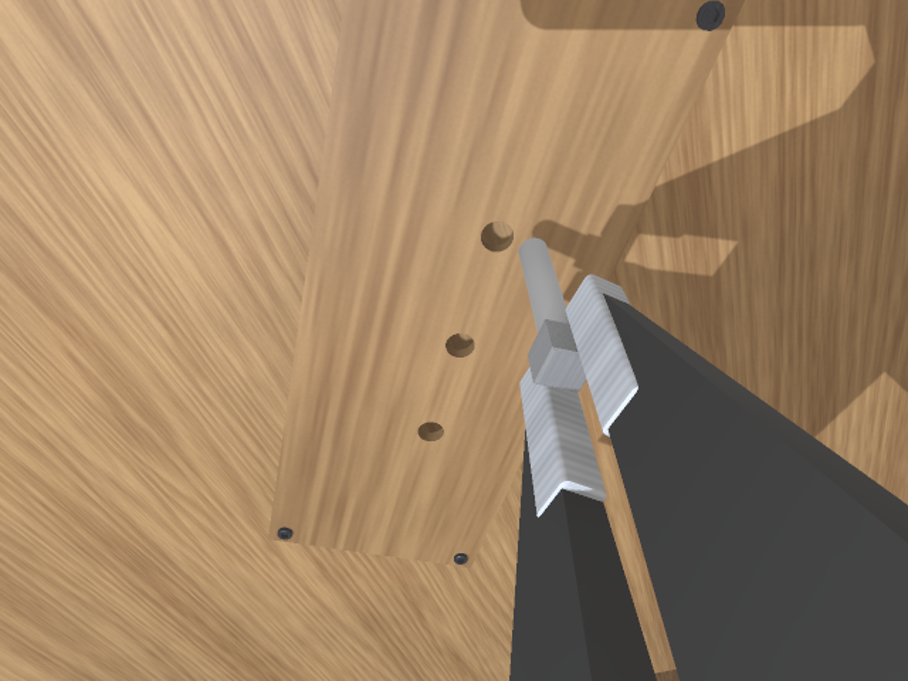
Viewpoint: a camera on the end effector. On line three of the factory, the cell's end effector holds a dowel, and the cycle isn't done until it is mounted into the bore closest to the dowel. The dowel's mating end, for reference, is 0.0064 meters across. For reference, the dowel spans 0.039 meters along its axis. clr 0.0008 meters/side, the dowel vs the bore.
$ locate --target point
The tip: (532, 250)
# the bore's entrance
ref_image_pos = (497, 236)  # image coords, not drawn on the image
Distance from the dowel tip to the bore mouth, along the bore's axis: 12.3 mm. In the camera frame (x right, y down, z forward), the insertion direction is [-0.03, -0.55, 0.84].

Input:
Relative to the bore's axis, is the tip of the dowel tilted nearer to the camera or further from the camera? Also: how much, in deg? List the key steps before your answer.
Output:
Tip at (532, 250)
30 mm back along its center line: (556, 336)
If it were straight, that would be at (557, 321)
The difference has a component of 15.7 px further from the camera
At about 4.65 px/mm, that's 15.7 / 4.65 = 3.4 mm
Its tail end leans asin(3.4 / 30) = 7° that way, so its tip points nearer to the camera
Answer: nearer, 7°
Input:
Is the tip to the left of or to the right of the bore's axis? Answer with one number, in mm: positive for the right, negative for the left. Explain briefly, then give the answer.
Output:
Tip at (532, 250), bore at (497, 236)
Gap along the axis ≈ 12.3 mm
Pushed straight in, it lands at (525, 229)
Its miss has a component of 29.1 px to the right
Scale that way ≈ 4.17 px/mm
Offset = 29.1 / 4.17 = 7.0 mm
Answer: 7.0
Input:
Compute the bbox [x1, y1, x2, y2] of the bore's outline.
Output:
[480, 221, 513, 251]
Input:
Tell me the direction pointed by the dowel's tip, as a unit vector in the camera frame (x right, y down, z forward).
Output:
[-0.04, -0.64, 0.77]
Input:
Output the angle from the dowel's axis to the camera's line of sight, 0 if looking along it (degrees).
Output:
32°
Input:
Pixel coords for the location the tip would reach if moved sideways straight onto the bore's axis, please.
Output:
(502, 258)
